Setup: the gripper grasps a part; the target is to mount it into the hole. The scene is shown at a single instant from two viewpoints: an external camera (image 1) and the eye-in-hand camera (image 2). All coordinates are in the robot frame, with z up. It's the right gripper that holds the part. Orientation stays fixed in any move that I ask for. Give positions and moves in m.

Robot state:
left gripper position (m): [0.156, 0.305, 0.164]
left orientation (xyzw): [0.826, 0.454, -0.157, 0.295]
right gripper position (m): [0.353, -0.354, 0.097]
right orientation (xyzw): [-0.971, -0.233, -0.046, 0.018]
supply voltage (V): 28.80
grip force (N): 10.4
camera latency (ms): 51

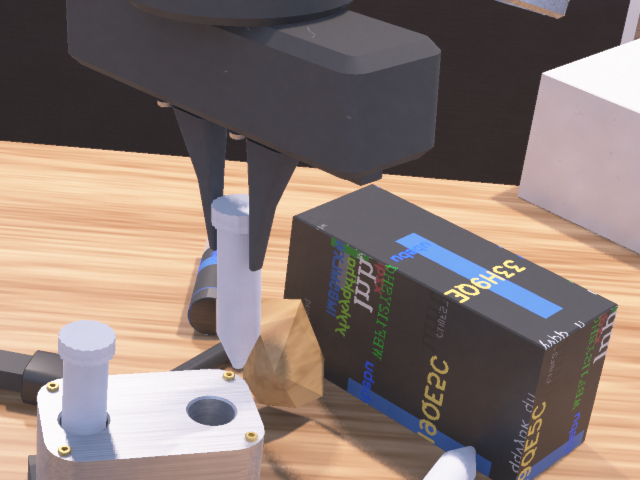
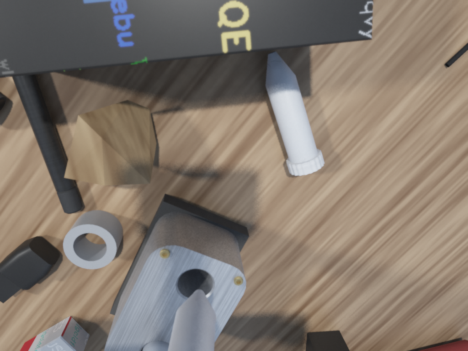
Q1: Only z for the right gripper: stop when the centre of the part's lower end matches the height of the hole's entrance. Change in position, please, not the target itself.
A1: [0.000, 0.000, -0.016]
